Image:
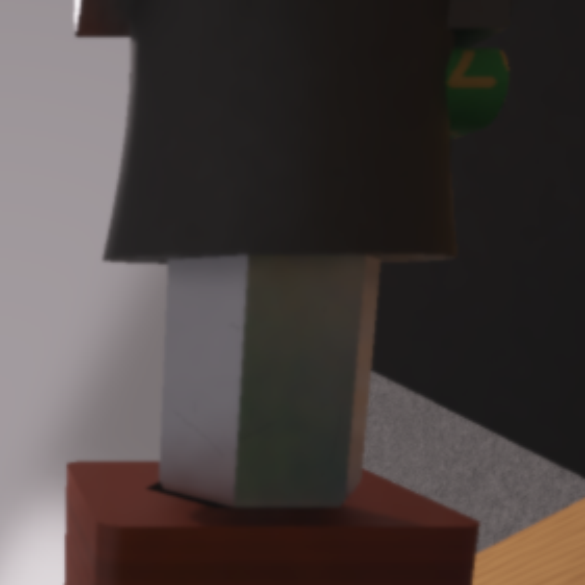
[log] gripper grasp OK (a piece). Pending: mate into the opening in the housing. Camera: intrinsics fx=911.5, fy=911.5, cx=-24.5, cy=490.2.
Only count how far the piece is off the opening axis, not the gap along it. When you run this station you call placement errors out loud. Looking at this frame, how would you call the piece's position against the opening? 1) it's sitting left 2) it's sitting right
2
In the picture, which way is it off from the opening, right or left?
right
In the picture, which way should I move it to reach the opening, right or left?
left
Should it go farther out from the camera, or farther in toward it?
Farther out from the camera, 6.0 mm.
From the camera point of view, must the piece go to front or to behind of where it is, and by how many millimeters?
To behind, 6.0 mm
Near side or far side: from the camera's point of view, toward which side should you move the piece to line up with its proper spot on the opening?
Far side
